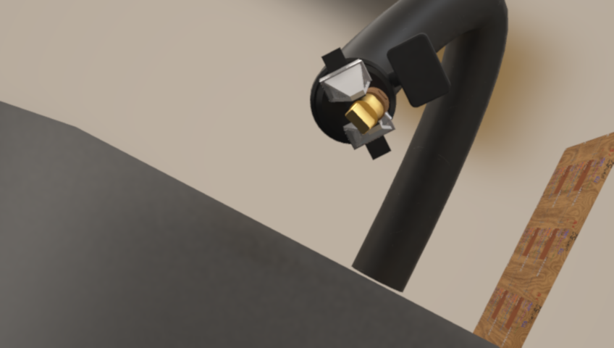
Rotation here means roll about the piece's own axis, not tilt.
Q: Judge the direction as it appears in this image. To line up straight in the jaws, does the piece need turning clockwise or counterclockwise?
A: clockwise
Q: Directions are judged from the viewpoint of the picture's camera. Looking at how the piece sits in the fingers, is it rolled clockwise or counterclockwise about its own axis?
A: counterclockwise
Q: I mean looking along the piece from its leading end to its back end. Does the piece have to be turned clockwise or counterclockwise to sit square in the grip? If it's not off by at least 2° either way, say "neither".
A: clockwise
